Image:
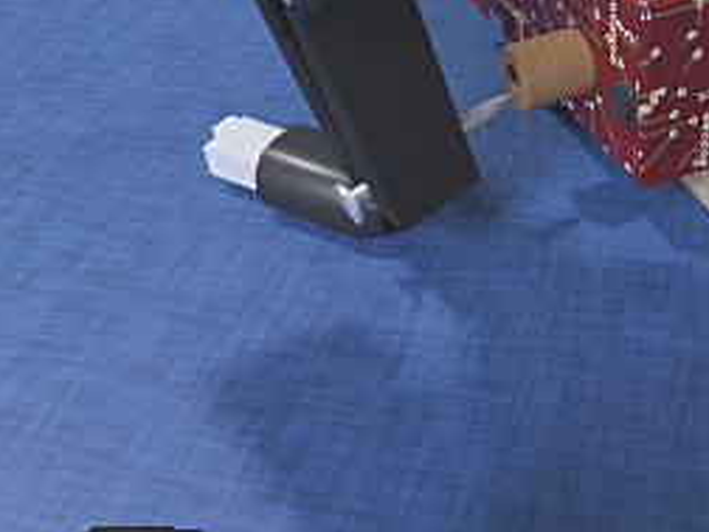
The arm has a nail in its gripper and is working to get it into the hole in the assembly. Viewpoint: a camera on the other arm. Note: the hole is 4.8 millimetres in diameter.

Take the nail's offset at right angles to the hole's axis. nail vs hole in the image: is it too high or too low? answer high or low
low

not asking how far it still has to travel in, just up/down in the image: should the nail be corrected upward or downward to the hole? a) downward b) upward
b

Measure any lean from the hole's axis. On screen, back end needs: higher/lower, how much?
Higher, 16°
